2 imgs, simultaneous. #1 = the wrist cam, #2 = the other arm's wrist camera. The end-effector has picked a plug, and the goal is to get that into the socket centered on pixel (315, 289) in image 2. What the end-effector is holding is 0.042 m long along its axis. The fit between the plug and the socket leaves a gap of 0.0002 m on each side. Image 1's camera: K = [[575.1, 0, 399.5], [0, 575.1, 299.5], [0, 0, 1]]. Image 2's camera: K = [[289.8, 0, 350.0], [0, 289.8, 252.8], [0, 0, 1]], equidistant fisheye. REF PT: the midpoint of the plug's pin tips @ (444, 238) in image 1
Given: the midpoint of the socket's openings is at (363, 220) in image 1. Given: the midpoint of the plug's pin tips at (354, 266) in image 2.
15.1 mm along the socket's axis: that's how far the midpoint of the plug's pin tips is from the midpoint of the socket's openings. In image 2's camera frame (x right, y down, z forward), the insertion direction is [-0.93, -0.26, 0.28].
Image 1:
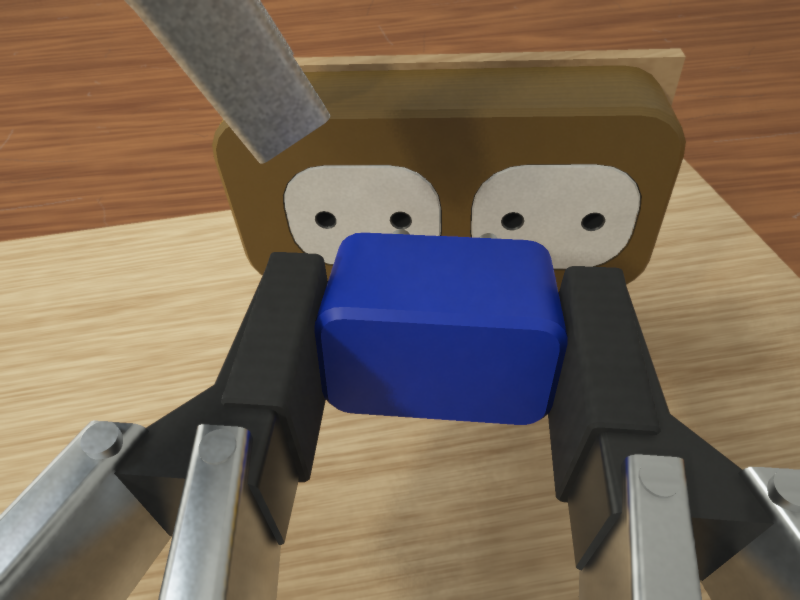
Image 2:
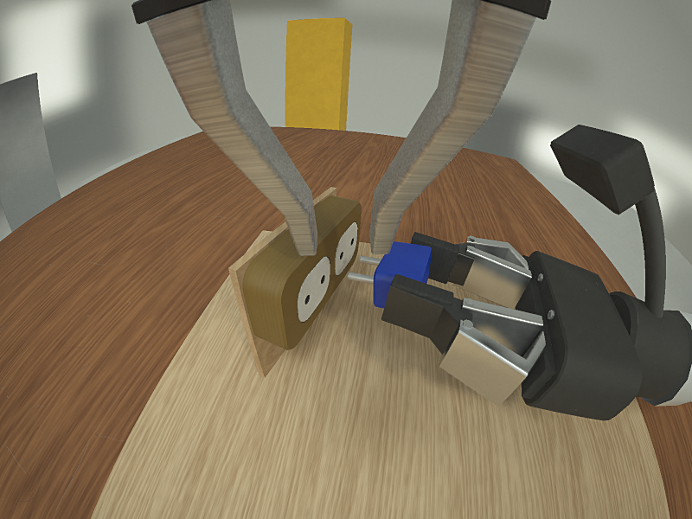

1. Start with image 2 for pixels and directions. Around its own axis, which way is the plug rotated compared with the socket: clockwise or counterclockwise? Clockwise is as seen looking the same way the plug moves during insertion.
Clockwise

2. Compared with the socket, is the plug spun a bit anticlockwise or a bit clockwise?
clockwise

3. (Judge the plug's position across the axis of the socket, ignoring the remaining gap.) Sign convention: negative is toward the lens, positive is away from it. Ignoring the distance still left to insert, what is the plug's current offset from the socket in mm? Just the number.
11.1

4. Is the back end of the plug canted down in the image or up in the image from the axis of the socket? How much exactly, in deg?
5 degrees up

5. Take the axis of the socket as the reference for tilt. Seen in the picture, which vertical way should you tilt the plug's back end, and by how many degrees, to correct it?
Down, 5°

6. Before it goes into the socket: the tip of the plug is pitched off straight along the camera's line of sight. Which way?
Away from the lens

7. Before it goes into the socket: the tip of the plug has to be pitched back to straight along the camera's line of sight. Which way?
Toward the lens

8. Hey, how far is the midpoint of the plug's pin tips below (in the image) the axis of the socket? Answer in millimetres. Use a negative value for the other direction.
-18.9

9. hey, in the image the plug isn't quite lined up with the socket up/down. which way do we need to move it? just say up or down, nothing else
down
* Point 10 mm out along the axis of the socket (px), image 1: (357, 246)
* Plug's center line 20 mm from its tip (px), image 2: (387, 272)
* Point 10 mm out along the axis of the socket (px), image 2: (331, 294)
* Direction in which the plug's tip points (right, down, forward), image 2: [-0.93, -0.15, 0.34]
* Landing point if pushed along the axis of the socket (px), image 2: (331, 260)
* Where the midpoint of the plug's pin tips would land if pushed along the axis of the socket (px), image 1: (446, 198)

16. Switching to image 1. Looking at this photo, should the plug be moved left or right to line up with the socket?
It should be moved left.

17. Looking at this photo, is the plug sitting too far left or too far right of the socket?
It's sitting too far right.

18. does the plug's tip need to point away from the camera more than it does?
no

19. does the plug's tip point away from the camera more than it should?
yes
